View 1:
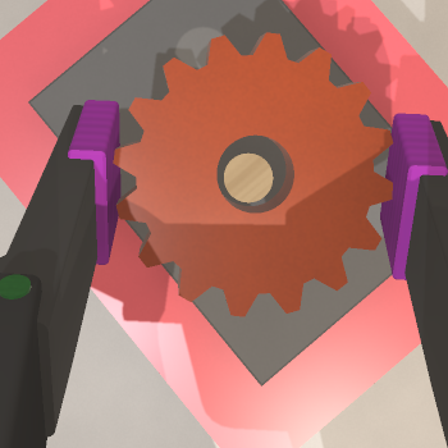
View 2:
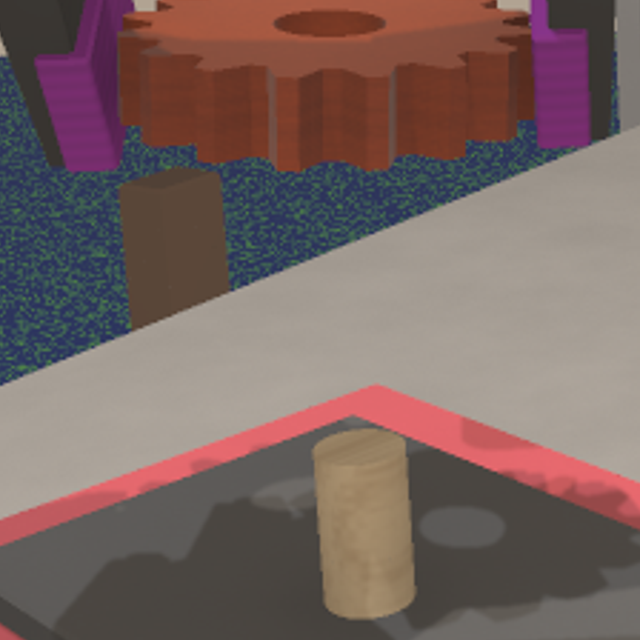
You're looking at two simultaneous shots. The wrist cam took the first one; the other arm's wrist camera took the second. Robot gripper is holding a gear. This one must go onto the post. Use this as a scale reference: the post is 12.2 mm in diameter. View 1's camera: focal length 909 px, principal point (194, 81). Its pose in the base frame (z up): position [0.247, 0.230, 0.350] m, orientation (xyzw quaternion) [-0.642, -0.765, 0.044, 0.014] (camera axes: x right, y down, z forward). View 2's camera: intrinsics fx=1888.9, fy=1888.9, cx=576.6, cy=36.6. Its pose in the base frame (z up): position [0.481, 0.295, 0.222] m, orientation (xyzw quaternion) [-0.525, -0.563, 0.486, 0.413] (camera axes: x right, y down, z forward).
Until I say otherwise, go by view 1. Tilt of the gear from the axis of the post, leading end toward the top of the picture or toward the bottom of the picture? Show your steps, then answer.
Leading end at (249, 169)
10 mm back along its center line: (254, 173)
If it were straight, that would be at (251, 170)
The difference has a component of 3.5 px toward the bottom of the picture
At about 5.37 px/mm, that's 3.5 / 5.37 = 0.7 mm
Its rear end leans asin(0.7 / 10) = 4° that way, so its leading end points toward the top of the picture
Answer: up

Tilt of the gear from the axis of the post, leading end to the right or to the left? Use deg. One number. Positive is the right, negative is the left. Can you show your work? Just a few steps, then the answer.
Leading end at (249, 169)
10 mm back along its center line: (254, 173)
If it were straight, that would be at (251, 170)
The difference has a component of 3.7 px to the right
At about 5.36 px/mm, that's 3.7 / 5.36 = 0.7 mm
Its rear end leans asin(0.7 / 10) = 4° that way, so its leading end points to the left
Answer: -4

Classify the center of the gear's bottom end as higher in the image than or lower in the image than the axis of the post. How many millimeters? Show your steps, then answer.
Leading end at (249, 169), post at (248, 177)
Gap along the axis ≈ 45.4 mm
Pushed straight on, it lands at (245, 167)
Its miss has a component of 10.3 px toward the top of the picture
Scale that way ≈ 4.06 px/mm
Offset = 10.3 / 4.06 = 2.5 mm
Answer: higher, 2.5 mm

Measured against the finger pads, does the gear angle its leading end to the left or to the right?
left

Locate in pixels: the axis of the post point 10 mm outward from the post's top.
(249, 178)

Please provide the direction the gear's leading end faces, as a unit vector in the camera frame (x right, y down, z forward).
[-0.03, 0.02, 1.00]

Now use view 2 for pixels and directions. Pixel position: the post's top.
(359, 447)

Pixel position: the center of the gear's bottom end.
(330, 107)

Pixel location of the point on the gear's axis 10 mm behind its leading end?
(329, 32)

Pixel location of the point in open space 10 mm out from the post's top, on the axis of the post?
(354, 375)

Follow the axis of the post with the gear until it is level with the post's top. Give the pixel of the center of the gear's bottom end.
(354, 439)

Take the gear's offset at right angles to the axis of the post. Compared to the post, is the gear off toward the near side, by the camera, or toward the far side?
Toward the far side, 2.6 mm.

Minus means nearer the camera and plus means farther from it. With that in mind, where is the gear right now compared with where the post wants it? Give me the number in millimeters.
+2.6 mm

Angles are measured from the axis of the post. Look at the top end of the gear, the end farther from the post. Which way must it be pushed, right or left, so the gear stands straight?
Left

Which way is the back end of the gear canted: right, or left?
It's canted right.

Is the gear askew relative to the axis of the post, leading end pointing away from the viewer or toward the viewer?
away

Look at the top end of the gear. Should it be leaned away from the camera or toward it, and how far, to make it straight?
Away from the camera, 4 degrees
